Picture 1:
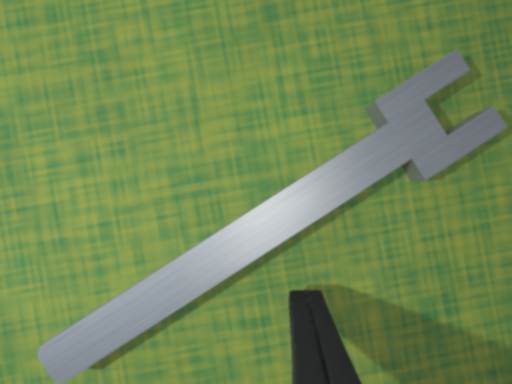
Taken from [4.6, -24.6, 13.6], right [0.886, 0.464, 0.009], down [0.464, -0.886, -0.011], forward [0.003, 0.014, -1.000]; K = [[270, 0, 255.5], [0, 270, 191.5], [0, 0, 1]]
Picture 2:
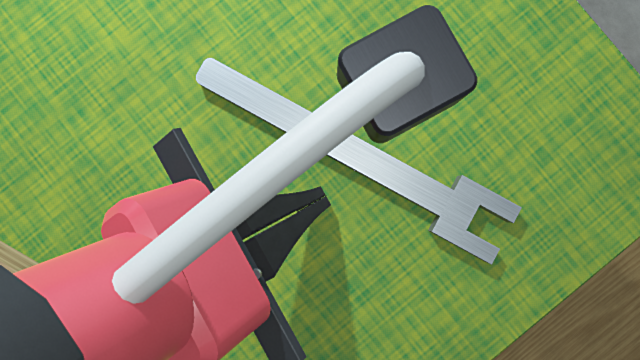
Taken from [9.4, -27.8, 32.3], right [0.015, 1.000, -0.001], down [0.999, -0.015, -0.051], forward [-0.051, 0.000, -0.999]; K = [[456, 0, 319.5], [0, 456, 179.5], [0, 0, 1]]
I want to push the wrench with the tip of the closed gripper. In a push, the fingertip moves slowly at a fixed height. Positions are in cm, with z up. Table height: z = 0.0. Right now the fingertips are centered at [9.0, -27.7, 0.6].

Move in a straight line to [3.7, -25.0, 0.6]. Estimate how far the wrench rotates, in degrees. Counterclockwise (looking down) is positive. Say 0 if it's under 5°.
-19

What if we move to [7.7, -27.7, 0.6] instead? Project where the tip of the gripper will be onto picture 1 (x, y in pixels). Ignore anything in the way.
[279, 281]
